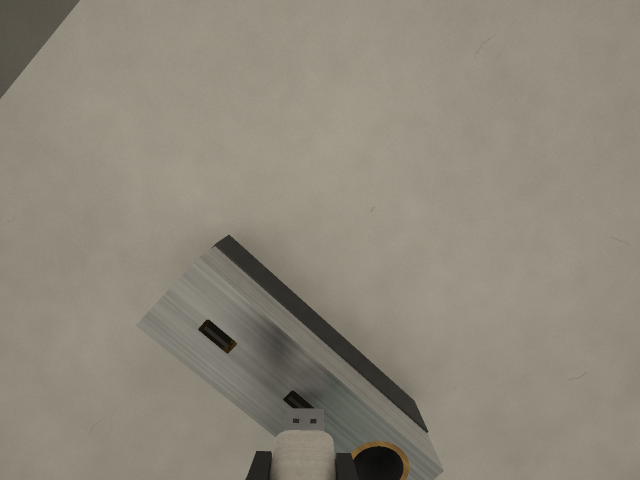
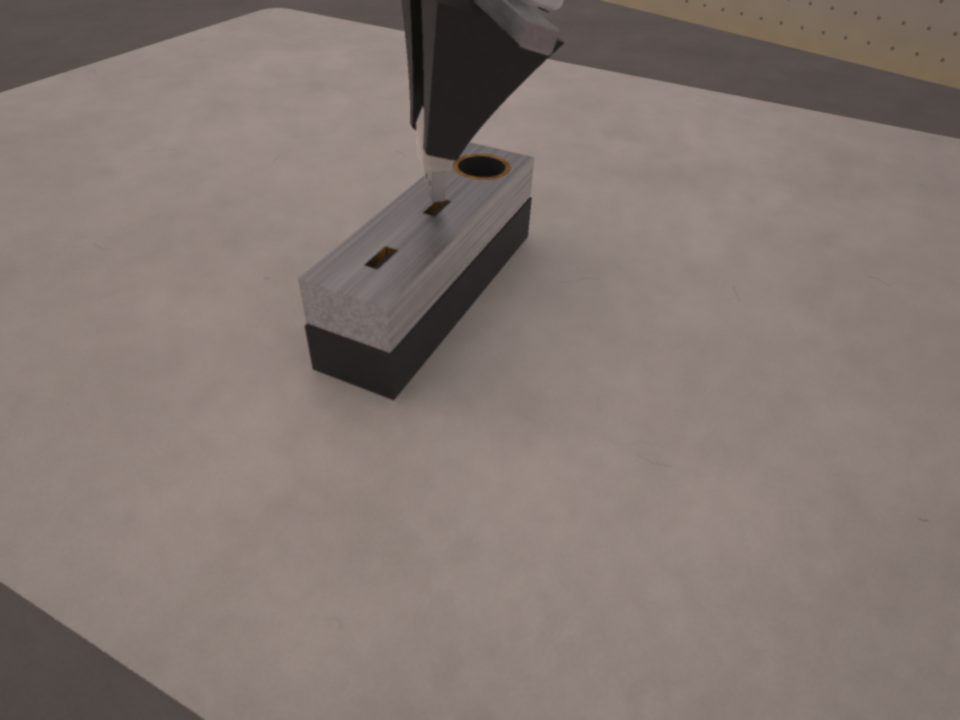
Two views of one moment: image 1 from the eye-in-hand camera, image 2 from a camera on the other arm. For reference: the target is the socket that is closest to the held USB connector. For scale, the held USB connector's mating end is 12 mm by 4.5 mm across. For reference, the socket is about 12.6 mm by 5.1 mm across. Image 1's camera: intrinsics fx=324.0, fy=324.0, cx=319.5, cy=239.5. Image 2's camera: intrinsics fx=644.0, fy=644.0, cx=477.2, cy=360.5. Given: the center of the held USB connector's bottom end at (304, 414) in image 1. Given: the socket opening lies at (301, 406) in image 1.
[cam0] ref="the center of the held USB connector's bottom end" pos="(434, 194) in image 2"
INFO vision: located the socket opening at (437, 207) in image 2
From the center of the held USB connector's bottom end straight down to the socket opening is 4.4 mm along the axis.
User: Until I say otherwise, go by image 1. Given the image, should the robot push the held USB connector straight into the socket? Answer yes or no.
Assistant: No. Turn the held USB connector 42° clockwise, as seen from its back end. Move the held USB connector 1.3 mm left and 0.5 mm to the far side. Then slide it straight in.
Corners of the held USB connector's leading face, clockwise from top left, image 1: (286, 407), (323, 408), (323, 420), (286, 419)
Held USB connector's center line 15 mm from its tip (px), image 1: (303, 453)
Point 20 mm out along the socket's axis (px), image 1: (298, 456)
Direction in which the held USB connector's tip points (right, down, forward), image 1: [-0.02, -0.20, 0.98]
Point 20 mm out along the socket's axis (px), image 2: (436, 152)
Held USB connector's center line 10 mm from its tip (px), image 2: (434, 166)
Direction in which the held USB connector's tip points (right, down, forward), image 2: [-0.04, 0.75, 0.66]
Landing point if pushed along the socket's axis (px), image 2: (434, 205)
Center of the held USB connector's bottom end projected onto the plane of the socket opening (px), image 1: (305, 404)
